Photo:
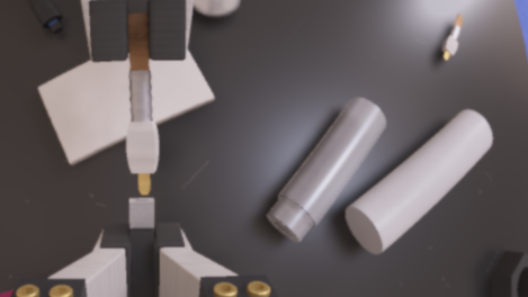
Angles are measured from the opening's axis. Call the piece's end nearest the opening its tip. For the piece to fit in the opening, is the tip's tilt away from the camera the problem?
Yes
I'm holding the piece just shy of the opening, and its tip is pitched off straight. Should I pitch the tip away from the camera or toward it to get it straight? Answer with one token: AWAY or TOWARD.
TOWARD
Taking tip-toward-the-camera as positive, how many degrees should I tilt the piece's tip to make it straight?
7 degrees
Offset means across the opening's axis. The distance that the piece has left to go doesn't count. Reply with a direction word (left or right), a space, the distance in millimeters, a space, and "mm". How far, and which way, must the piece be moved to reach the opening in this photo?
left 1.0 mm
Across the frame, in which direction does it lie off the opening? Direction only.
right
